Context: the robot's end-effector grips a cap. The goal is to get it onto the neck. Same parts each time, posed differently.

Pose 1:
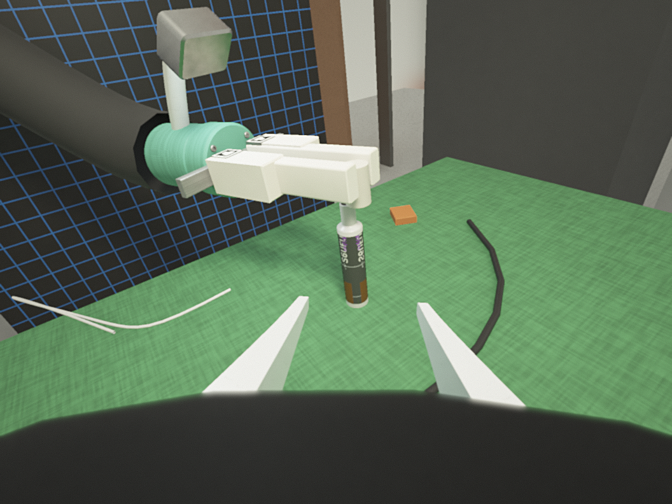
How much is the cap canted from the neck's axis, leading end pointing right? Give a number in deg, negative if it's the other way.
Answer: 1.1

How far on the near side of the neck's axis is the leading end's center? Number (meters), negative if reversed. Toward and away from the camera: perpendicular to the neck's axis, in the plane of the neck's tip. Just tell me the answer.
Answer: 0.0030

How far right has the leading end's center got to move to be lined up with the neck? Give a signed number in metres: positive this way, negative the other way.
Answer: -0.0075

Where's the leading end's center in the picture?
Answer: (358, 203)

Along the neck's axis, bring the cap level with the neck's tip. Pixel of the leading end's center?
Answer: (358, 203)

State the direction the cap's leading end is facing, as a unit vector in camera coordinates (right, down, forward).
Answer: [0.13, 0.83, 0.54]

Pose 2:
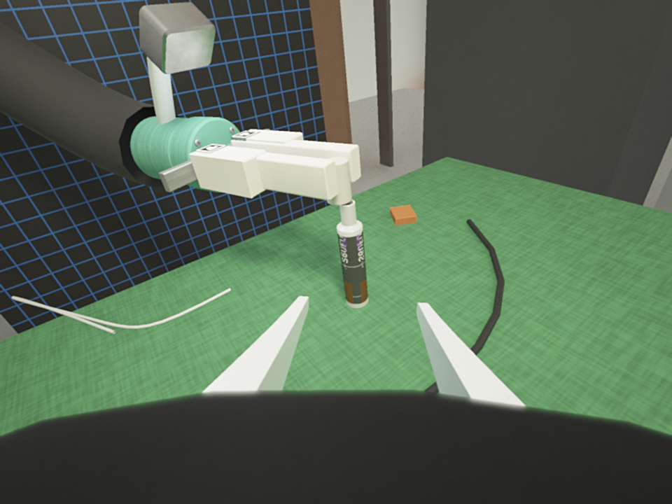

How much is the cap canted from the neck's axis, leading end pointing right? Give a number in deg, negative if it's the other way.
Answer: 0.3

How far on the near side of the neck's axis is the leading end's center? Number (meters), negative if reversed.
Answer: -0.0014

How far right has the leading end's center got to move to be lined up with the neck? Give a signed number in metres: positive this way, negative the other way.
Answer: 0.0048

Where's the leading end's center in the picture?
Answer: (339, 200)

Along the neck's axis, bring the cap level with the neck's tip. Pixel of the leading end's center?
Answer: (339, 202)

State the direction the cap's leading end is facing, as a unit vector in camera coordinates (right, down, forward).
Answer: [0.12, 0.84, 0.52]

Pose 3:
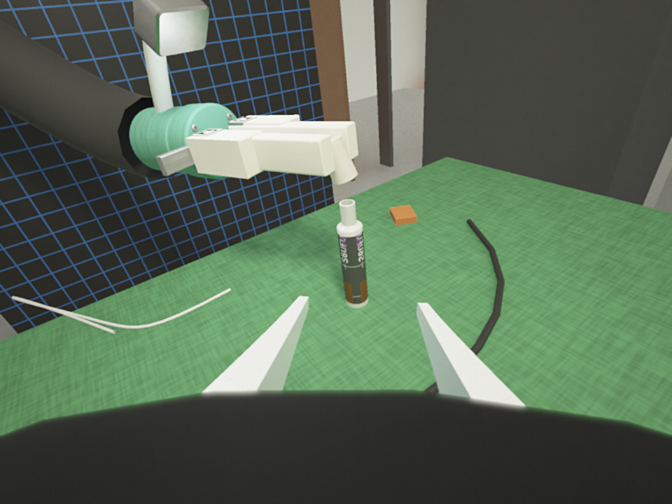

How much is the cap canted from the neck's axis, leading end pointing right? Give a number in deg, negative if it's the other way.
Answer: 18.9

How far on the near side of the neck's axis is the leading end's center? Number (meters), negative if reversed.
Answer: -0.0049

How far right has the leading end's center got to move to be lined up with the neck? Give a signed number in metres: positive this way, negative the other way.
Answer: -0.0010

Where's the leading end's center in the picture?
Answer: (346, 179)

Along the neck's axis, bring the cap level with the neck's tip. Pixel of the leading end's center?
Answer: (348, 199)

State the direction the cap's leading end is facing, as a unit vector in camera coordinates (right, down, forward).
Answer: [0.43, 0.81, 0.39]

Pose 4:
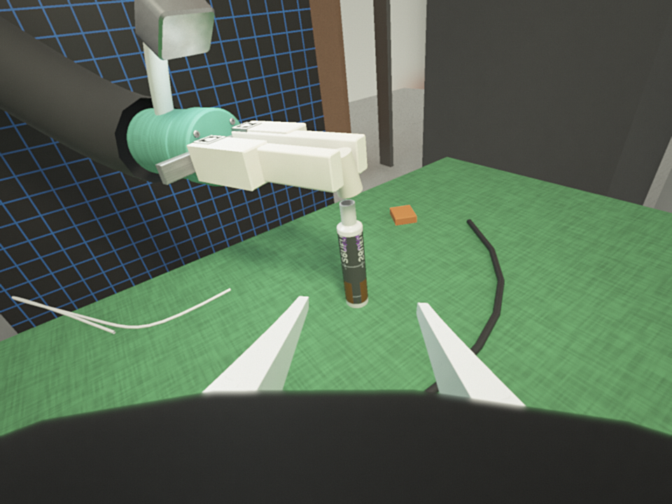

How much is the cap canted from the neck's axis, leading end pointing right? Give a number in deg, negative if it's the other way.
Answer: 11.6

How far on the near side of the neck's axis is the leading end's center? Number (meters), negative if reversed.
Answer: 0.0044

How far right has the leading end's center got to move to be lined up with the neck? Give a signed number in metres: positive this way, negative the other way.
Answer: -0.0028

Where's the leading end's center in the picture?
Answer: (350, 191)

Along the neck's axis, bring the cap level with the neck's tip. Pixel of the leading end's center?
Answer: (351, 205)

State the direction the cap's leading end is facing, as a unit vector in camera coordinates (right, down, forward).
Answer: [0.31, 0.76, 0.57]
